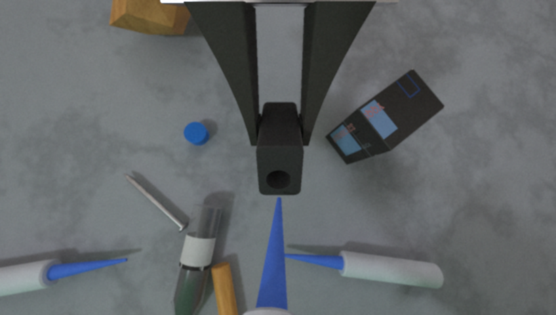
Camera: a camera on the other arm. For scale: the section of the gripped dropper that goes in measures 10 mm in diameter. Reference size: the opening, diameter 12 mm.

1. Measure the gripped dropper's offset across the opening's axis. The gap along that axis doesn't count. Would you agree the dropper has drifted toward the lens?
No
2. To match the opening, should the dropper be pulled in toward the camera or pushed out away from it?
Pulled in
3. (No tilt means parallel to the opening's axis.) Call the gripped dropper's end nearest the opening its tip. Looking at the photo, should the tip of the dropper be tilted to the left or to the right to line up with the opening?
To the left.
